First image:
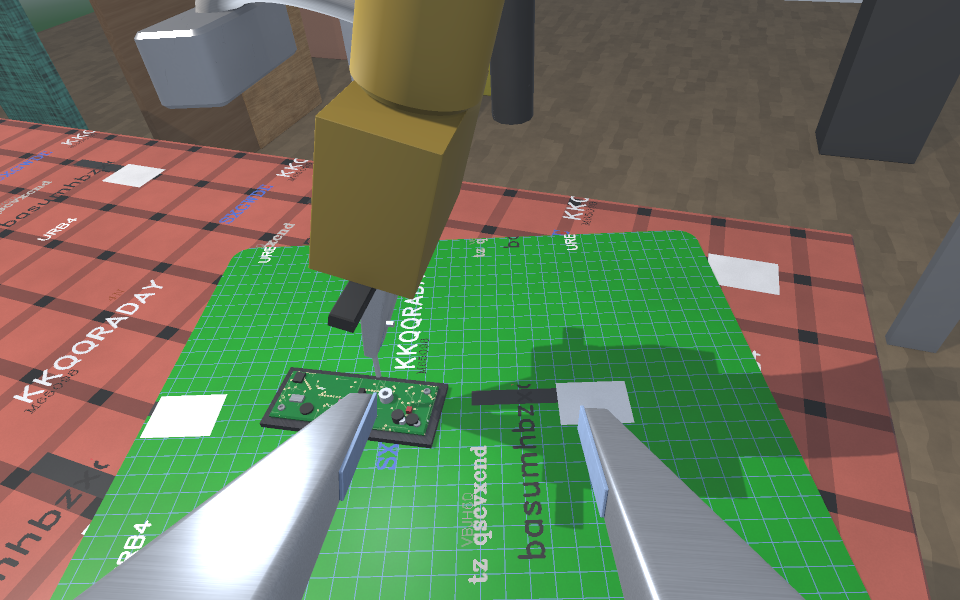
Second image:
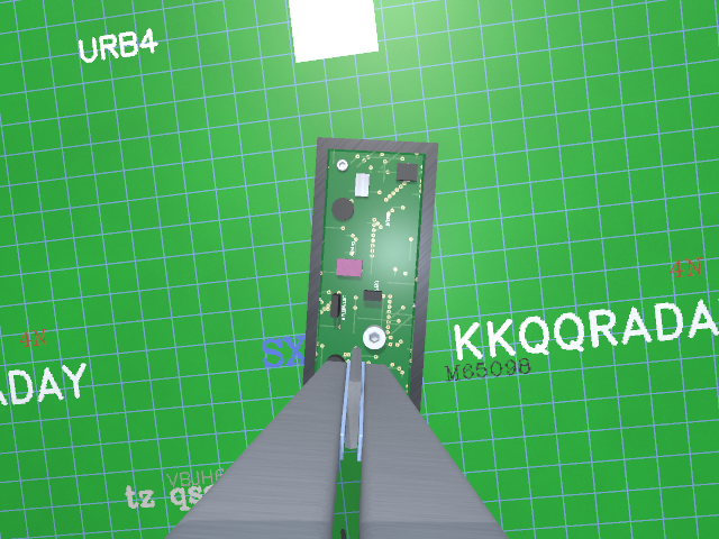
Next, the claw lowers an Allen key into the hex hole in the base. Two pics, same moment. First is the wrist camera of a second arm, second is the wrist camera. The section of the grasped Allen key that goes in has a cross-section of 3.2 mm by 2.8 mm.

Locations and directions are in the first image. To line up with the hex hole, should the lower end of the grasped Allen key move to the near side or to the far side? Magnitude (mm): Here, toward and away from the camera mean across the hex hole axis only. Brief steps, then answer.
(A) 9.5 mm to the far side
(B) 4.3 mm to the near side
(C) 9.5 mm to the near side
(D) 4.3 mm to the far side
Tip at (378, 375), hex hole at (385, 393)
Gap along the axis ≈ 19.6 mm
Pushed straight in, it lands at (384, 399)
Its miss has a component of 6.0 px to the near side
Scale that way ≈ 1.4 px/mm
Offset = 6.0 / 1.4 = 4.3 mm
Answer: D
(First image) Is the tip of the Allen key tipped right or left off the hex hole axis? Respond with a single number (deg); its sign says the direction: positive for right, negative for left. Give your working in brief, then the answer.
Tip at (378, 375)
10 mm back along its center line: (375, 362)
If it were straight, that would be at (375, 363)
The difference has a component of 0.8 px right
At about 2.0 px/mm, that's 0.8 / 2.0 = 0.4 mm
Its back end leans asin(0.4 / 10) = 2° that way, so its tip points left
Answer: -2
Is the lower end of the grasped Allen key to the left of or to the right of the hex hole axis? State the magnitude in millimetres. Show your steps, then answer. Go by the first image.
Tip at (378, 375), hex hole at (385, 393)
Gap along the axis ≈ 19.6 mm
Pushed straight in, it lands at (384, 399)
Its miss has a component of 2.1 px left
Scale that way ≈ 1.86 px/mm
Offset = 2.1 / 1.86 = 1.1 mm
Answer: 1.1 mm left
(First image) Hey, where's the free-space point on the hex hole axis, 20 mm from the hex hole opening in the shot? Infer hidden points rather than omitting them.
(379, 369)
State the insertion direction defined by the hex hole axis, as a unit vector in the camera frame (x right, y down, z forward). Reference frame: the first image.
[0.05, 0.74, 0.67]
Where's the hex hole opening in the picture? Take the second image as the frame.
(374, 338)
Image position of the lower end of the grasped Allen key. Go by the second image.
(356, 351)
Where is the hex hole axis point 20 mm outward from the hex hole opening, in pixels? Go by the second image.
(371, 349)
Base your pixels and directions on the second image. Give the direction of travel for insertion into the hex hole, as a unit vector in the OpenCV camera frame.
[0.07, -0.04, 1.00]
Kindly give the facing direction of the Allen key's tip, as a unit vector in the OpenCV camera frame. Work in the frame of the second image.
[0.01, -0.05, 1.00]
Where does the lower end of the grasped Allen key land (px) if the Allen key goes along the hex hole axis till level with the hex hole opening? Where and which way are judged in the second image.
(361, 340)
